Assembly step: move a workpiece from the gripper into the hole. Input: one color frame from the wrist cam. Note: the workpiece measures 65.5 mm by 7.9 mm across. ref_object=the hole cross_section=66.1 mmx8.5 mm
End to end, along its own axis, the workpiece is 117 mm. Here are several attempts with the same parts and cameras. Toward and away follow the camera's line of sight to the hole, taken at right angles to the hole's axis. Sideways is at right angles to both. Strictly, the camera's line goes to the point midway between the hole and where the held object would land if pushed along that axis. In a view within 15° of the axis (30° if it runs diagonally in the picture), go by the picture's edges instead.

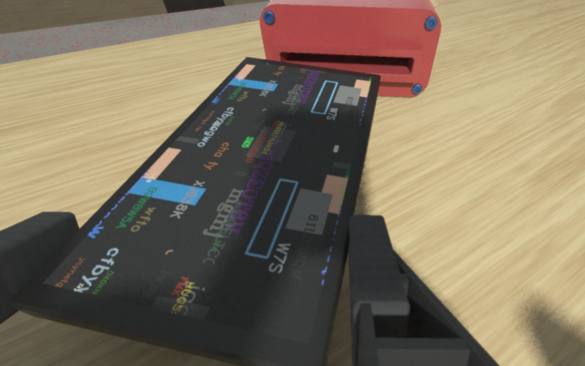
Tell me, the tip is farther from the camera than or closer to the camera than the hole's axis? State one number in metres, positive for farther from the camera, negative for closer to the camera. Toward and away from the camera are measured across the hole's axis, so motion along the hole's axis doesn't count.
0.0048
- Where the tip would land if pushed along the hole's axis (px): [315, 64]
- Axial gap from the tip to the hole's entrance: 0.0097 m

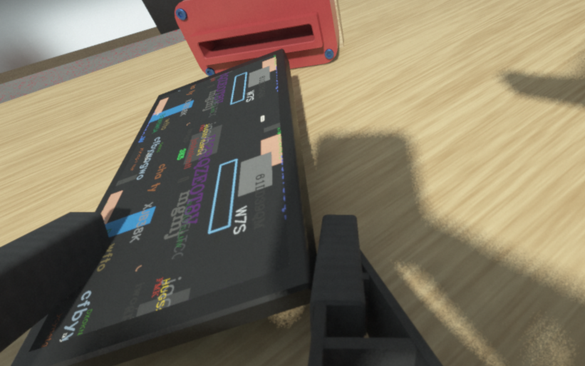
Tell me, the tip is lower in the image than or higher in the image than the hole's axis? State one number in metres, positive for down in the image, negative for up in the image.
0.0056
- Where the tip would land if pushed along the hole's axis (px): [243, 52]
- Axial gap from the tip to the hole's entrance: 0.0339 m

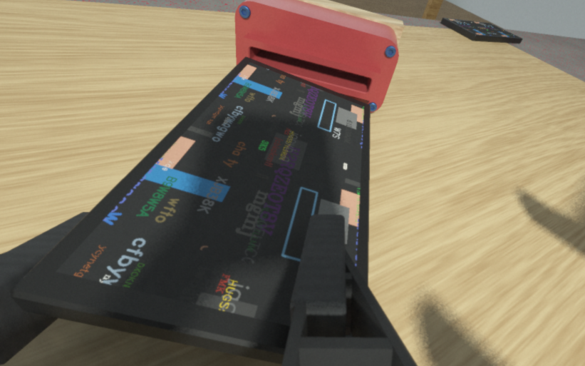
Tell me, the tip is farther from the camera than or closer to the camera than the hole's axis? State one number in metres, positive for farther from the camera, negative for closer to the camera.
0.0017
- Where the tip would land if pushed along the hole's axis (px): [313, 75]
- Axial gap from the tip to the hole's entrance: 0.0153 m

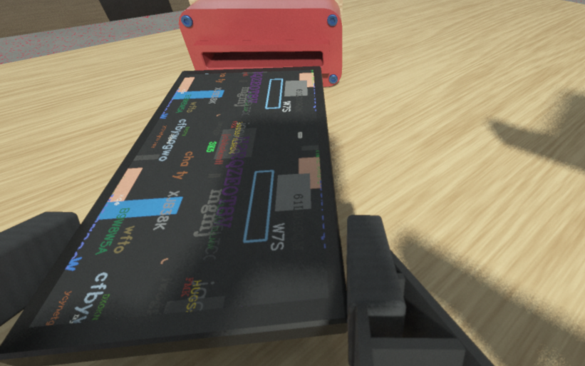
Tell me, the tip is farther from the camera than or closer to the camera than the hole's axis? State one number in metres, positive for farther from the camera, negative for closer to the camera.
-0.0025
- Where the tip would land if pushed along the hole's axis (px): [262, 54]
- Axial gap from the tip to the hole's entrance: 0.0256 m
